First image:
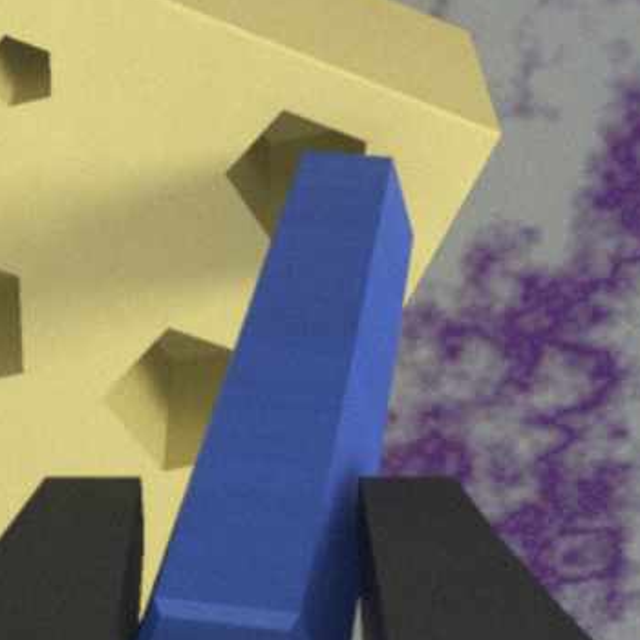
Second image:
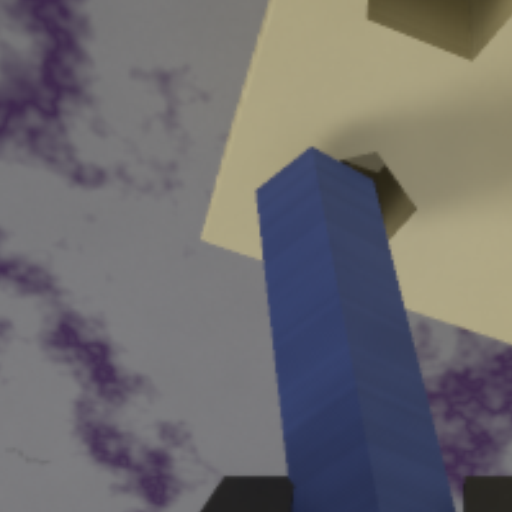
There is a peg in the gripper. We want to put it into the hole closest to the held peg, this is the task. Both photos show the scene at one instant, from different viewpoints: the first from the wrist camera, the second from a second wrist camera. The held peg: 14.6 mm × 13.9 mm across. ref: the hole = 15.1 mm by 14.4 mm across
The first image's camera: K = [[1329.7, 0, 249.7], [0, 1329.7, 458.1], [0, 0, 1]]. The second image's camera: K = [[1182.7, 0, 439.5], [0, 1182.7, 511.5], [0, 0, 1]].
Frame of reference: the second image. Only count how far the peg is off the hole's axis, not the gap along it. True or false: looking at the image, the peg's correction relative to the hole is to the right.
True
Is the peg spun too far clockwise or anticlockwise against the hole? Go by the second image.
anticlockwise
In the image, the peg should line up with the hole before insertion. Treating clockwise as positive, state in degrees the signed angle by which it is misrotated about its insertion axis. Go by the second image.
-22°
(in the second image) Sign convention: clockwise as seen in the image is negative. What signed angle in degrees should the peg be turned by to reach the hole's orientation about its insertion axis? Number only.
-22
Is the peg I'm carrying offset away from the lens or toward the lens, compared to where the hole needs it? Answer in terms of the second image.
It's offset toward the lens.
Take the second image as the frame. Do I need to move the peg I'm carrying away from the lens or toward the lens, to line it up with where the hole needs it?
I need to move it away from the lens.
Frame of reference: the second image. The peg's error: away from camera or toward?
Toward the camera.
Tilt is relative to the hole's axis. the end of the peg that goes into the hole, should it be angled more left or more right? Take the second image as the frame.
right
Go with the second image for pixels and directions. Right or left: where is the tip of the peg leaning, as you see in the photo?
left
